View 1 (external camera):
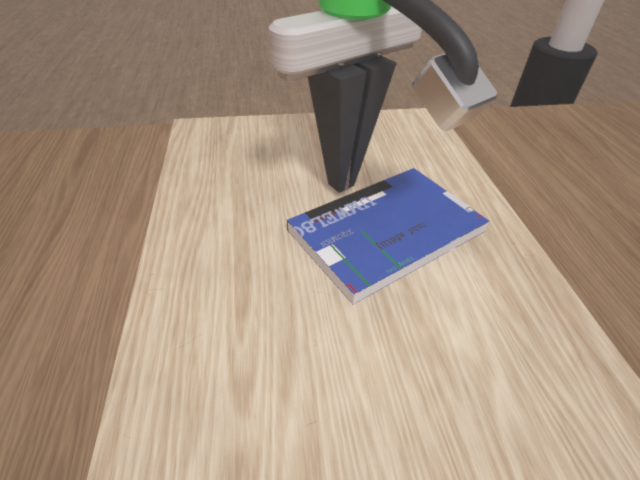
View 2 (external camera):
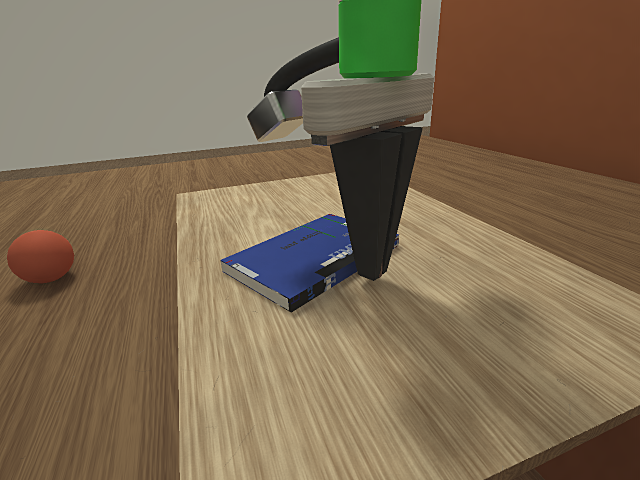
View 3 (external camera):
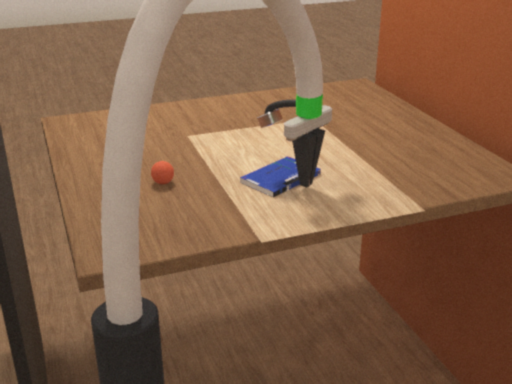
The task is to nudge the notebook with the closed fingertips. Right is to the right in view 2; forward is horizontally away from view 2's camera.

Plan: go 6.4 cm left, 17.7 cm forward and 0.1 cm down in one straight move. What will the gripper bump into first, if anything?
The notebook
